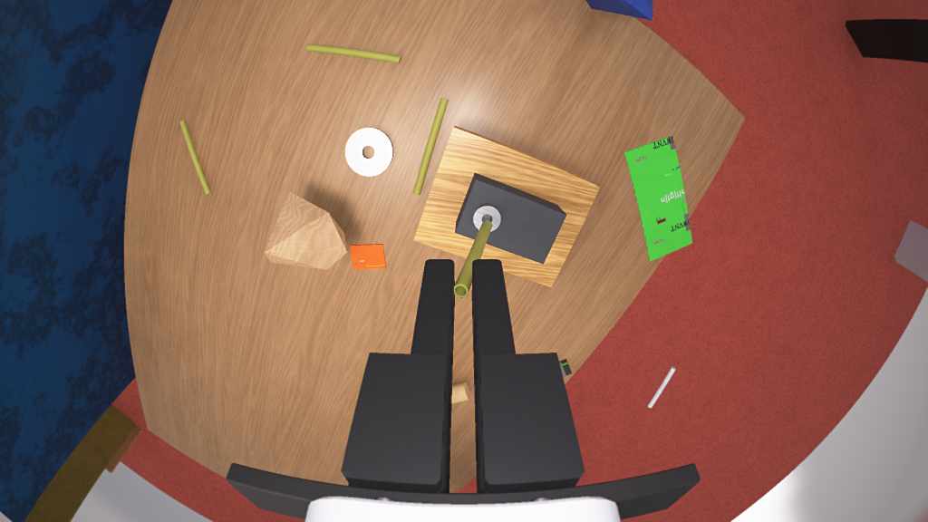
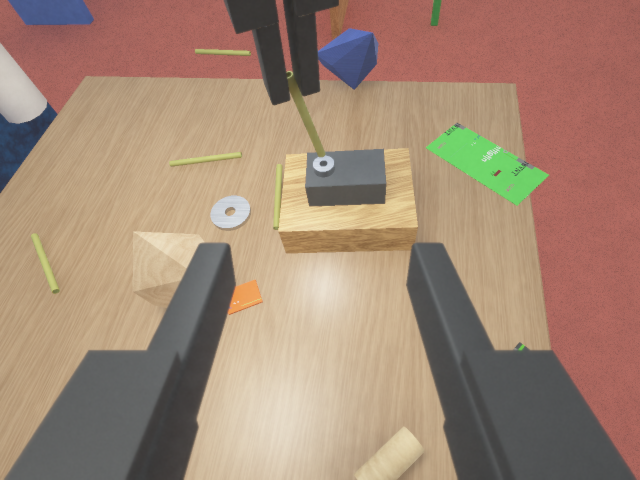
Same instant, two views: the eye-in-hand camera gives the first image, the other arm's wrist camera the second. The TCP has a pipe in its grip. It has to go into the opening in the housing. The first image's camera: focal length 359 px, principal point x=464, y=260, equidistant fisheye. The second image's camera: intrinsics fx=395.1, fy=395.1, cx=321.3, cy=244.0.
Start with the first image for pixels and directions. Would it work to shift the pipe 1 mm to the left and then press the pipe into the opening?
No. That move goes the wrong way. Swing the pipe's tail end 11° to the right, pivoting on its tip. Shift the pipe 1 mm to the right. Then push it straight in.
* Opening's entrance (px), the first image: x=487, y=219
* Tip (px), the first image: x=487, y=225
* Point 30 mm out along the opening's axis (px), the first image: x=489, y=234
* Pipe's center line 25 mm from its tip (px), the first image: x=481, y=239
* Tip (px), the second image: x=321, y=154
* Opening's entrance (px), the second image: x=323, y=163
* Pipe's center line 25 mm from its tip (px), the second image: x=313, y=134
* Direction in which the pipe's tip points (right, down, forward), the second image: [0.26, 0.42, 0.87]
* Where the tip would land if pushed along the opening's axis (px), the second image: x=323, y=164
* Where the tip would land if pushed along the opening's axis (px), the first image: x=486, y=219
